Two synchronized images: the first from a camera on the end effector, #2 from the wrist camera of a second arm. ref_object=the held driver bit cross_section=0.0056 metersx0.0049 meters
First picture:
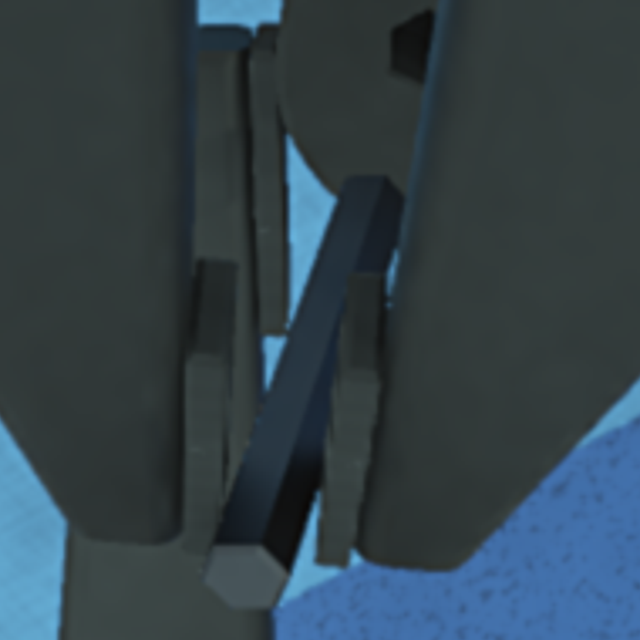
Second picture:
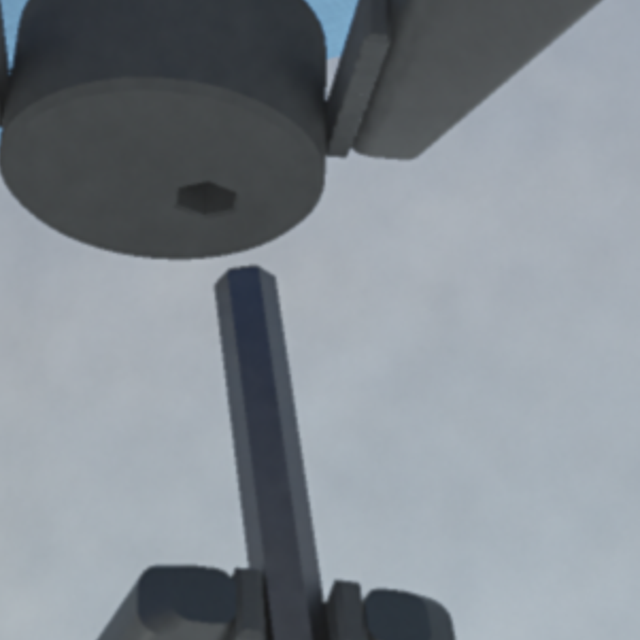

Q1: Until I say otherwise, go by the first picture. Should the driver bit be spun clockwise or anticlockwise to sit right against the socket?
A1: anticlockwise

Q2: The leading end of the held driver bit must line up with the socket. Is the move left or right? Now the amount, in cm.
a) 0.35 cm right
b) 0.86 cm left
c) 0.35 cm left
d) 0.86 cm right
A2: a

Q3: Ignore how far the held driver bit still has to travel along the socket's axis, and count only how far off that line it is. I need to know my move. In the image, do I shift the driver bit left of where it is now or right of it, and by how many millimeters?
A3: Right of it, 3.5 mm

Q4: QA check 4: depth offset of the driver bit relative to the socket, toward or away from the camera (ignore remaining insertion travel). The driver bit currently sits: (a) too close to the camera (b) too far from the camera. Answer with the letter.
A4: b

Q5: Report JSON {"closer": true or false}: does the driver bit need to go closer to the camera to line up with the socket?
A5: {"closer": true}

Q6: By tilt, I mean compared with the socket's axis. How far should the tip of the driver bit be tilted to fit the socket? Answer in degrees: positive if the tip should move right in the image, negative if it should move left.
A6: -9°

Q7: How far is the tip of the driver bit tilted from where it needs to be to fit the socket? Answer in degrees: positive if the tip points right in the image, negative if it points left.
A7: +9°

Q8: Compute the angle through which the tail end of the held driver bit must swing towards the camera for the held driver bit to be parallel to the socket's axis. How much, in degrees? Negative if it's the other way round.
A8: 0
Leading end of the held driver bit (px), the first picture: [372, 202]
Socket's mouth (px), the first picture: [428, 51]
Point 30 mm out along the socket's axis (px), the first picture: [421, 310]
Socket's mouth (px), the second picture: [205, 200]
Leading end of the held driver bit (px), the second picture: [244, 276]
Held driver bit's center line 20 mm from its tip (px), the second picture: [273, 492]
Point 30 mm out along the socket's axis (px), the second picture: [186, 500]
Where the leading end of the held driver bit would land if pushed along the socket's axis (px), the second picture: [249, 174]
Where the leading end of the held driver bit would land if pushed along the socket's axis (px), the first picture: [377, 115]

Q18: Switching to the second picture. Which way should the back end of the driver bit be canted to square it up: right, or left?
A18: It should be canted left.

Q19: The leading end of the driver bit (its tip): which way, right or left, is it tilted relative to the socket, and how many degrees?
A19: Left, 9°

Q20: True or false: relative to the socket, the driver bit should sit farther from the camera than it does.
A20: True

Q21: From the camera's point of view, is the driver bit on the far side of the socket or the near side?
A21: The near side
